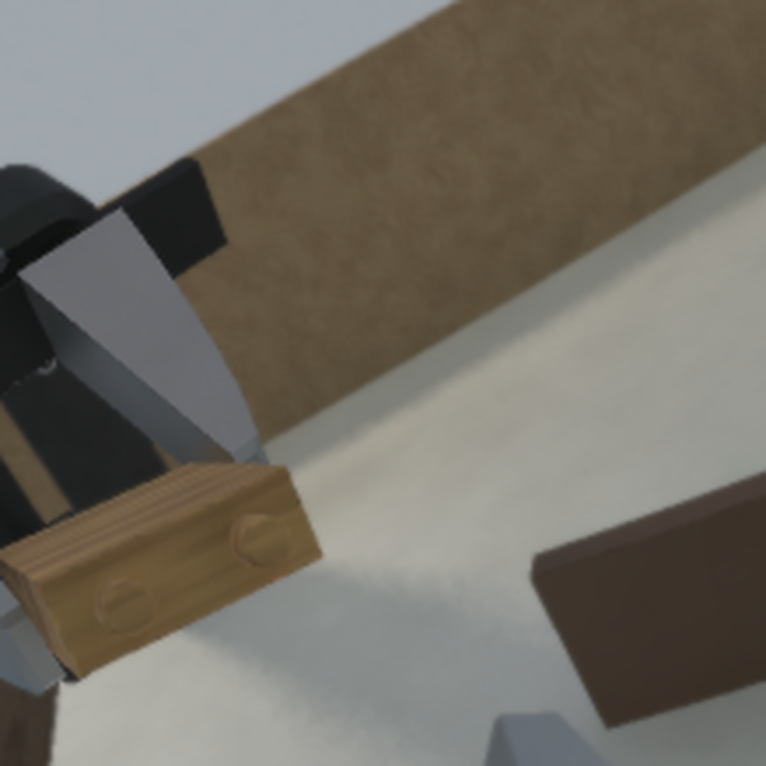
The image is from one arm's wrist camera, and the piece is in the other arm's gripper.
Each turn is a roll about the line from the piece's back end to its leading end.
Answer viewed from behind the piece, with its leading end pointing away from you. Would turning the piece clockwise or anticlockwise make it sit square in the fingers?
clockwise
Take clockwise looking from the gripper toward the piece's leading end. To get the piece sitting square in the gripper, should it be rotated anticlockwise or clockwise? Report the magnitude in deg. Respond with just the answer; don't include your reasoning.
11° clockwise
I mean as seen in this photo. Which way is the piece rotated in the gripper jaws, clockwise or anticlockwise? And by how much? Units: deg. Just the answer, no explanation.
11° clockwise
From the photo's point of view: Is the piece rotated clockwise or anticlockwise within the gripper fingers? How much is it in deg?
11° clockwise
